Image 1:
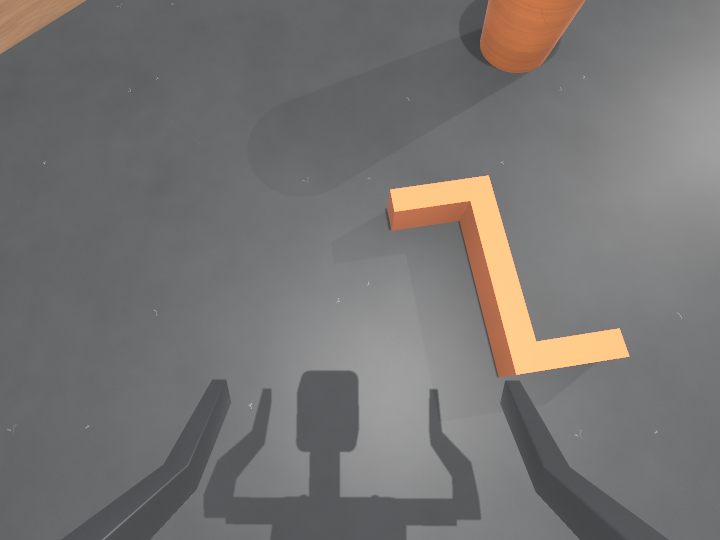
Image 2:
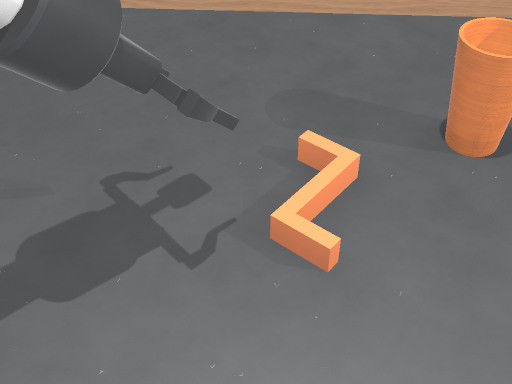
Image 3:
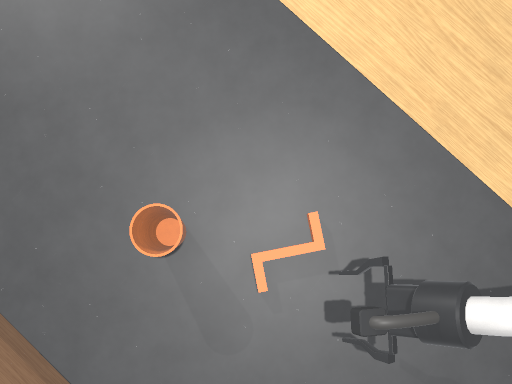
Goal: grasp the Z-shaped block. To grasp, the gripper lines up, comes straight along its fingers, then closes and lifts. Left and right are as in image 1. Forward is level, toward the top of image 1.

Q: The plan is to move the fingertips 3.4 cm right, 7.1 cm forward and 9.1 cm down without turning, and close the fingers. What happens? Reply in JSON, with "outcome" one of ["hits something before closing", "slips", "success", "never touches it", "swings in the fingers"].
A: {"outcome": "hits something before closing"}
